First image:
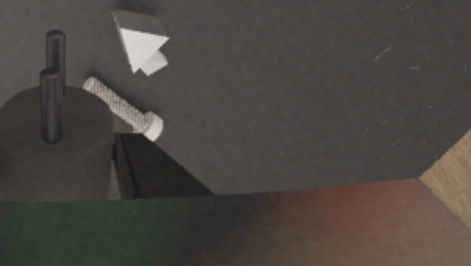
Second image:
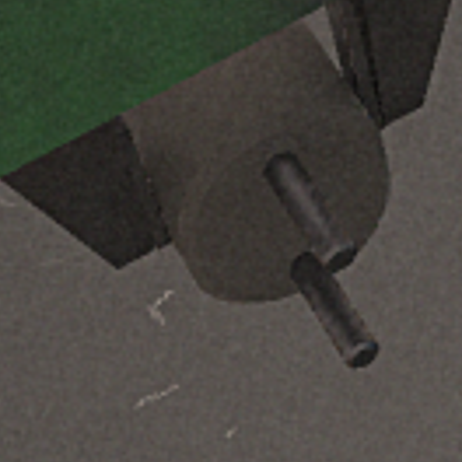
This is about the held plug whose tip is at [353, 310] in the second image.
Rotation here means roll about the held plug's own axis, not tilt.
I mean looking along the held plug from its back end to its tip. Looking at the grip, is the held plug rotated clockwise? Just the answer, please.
no
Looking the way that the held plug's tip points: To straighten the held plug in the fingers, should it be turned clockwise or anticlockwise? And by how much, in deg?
clockwise, 3 deg
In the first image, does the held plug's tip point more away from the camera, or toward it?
toward
